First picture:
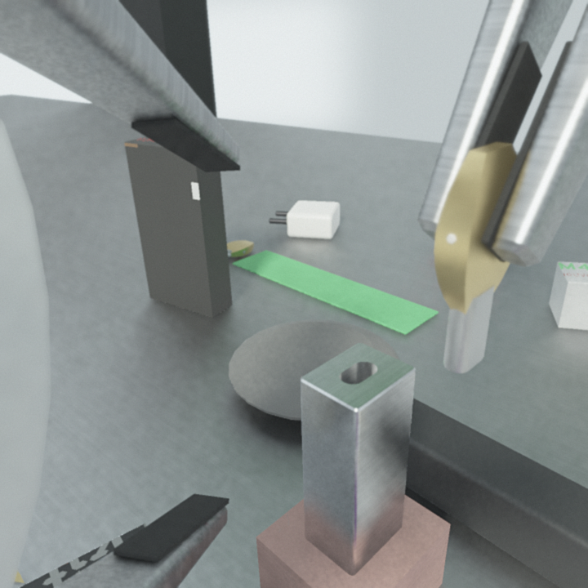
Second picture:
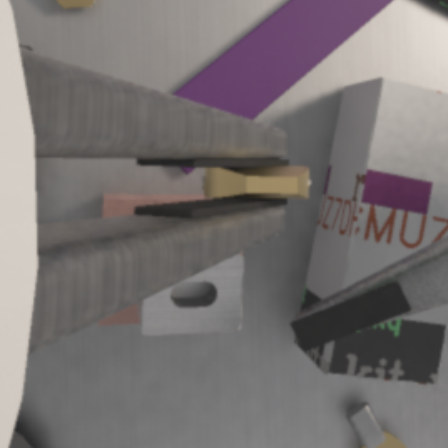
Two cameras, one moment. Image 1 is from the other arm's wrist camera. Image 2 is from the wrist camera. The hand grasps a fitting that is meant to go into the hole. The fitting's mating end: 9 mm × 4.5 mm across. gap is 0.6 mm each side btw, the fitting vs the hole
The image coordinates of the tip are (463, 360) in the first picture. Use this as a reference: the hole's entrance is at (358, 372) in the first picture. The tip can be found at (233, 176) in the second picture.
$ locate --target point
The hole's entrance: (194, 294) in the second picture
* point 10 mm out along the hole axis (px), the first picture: (359, 334)
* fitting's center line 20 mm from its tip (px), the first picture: (477, 254)
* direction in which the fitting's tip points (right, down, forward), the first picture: [0.03, 0.90, 0.44]
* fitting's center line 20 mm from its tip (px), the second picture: (252, 180)
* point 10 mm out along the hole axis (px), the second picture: (199, 303)
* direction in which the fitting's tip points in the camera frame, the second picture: [-0.34, 0.02, 0.94]
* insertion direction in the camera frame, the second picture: [-0.34, 0.02, 0.94]
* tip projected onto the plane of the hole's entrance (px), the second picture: (220, 173)
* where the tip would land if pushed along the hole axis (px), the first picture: (453, 439)
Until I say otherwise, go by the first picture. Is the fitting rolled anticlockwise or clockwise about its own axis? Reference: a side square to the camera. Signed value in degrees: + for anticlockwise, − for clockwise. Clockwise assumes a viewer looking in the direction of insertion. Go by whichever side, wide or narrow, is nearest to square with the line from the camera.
-26
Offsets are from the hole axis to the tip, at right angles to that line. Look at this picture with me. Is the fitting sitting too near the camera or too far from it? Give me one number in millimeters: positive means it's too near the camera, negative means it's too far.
+18.5 mm
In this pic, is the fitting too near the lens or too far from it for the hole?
Too near
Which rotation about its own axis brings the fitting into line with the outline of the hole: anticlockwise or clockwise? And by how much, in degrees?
0 deg
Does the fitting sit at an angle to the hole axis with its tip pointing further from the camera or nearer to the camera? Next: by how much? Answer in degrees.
0 deg
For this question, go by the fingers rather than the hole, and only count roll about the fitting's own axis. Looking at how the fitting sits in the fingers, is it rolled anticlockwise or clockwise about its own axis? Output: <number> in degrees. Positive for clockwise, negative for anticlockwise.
0
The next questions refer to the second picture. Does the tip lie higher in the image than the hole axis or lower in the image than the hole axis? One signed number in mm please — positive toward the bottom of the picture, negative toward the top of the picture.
-26.7
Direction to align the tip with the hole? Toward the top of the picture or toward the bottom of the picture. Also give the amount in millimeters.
26.7 mm down
